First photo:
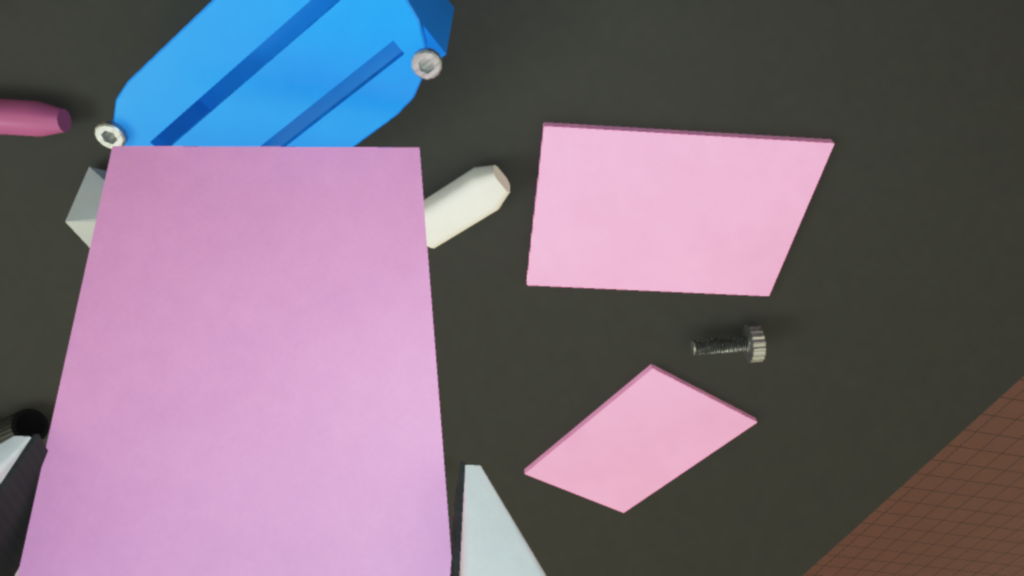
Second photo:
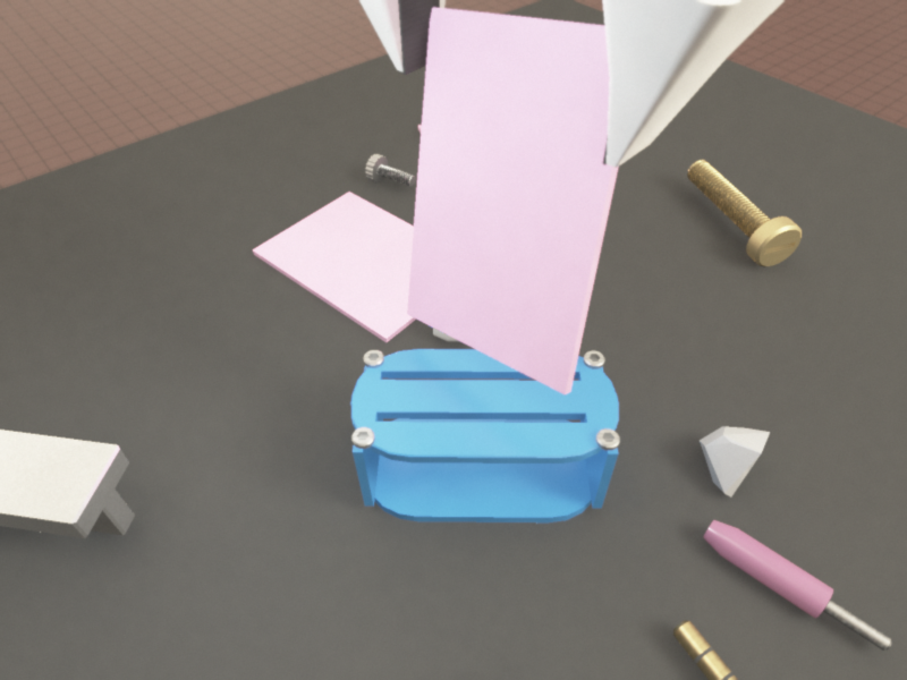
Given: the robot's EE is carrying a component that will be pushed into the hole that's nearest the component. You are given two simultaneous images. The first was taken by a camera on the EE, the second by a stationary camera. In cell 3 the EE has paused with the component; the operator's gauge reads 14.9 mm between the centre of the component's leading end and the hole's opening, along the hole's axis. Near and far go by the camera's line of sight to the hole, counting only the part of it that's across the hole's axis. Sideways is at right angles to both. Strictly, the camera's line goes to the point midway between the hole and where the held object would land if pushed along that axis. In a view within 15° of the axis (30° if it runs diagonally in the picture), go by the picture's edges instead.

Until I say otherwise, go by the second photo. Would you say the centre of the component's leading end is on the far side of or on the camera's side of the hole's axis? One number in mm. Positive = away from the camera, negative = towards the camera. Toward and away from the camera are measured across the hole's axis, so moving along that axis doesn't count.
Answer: -2.3
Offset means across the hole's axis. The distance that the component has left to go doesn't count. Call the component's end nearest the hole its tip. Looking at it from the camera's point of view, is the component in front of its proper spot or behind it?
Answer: front
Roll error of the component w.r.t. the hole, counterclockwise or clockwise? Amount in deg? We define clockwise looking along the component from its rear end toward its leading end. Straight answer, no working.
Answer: Clockwise, 43 degrees
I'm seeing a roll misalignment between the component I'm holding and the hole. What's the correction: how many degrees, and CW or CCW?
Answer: 43° CCW
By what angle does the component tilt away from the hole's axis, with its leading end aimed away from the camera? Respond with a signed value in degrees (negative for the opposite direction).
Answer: -21
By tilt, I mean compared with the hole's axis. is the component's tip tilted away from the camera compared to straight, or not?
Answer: no
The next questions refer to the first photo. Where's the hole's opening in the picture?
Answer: [298, 126]
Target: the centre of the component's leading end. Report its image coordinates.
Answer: [273, 150]
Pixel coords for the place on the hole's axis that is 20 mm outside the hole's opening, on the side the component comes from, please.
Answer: [276, 169]
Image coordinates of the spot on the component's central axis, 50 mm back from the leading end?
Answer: [260, 364]
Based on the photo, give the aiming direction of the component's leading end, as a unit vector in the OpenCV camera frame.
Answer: [-0.13, -0.86, 0.49]
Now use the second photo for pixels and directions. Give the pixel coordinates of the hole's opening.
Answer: [480, 375]
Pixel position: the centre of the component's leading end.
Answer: [481, 349]
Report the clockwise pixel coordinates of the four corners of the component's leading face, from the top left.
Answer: [407, 314], [413, 312], [570, 392], [564, 395]
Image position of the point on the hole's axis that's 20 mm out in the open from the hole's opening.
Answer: [481, 332]
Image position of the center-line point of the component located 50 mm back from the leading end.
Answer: [504, 182]
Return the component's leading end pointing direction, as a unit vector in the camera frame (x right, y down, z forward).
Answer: [-0.10, 0.89, 0.44]
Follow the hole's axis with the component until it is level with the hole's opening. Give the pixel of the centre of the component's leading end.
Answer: [480, 381]
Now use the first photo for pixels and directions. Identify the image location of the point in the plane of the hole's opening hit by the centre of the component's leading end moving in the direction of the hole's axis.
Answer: [290, 118]
